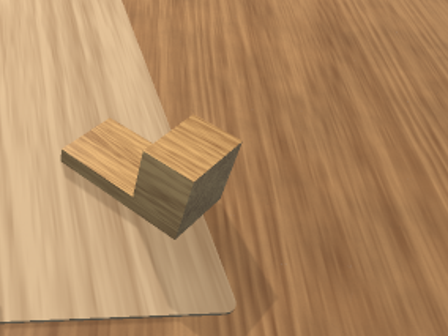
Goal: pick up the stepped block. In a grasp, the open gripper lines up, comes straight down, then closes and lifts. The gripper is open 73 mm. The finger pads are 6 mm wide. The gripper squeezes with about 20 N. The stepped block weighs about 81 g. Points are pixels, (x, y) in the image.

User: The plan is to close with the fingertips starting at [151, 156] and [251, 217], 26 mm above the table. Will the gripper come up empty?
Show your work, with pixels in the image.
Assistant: Way in: clear.
The fingers overlap it by 26 mm from their tips.
Width at the pads: 35 mm
Once gripped, the pads press on it head-on.
Weight: about 81 g
Center of mass: [164, 171], 15 mm horizontally from the middle of where it's gripped
The pads can hold that.
Answer: No.
